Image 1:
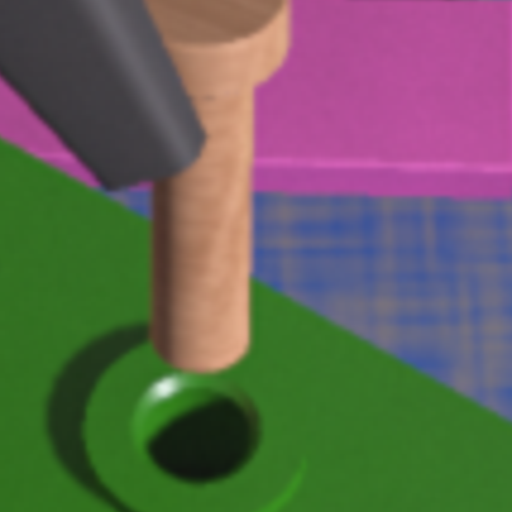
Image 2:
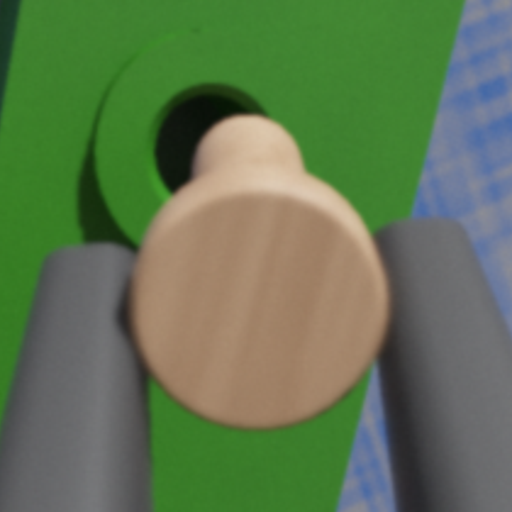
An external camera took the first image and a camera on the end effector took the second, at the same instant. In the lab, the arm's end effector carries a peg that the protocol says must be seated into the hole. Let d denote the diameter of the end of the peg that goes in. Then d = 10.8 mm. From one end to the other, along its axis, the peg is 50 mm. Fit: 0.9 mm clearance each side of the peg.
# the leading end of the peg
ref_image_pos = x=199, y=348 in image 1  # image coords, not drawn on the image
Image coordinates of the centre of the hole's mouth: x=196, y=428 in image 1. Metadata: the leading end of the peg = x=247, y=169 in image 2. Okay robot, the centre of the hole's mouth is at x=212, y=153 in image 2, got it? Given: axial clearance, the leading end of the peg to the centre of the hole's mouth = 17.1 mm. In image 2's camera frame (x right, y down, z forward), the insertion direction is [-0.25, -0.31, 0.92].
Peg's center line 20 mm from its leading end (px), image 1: x=201, y=213
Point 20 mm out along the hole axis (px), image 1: x=201, y=337
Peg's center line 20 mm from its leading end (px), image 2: x=250, y=214
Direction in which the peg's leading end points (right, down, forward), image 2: [-0.02, -0.42, 0.91]
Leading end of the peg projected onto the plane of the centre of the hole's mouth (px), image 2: x=209, y=155
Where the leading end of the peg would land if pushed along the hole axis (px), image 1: x=196, y=425

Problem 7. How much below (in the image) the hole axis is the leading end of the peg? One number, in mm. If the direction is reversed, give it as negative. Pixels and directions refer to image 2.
0

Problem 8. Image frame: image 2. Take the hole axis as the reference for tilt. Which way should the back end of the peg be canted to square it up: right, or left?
It should be canted right.

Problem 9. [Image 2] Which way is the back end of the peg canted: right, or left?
It's canted left.

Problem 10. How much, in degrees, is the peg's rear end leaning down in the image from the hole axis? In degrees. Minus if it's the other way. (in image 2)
6

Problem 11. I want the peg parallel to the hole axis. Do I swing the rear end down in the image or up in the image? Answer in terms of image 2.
Up

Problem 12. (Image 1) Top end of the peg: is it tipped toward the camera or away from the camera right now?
away

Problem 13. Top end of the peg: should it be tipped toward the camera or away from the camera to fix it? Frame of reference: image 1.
toward
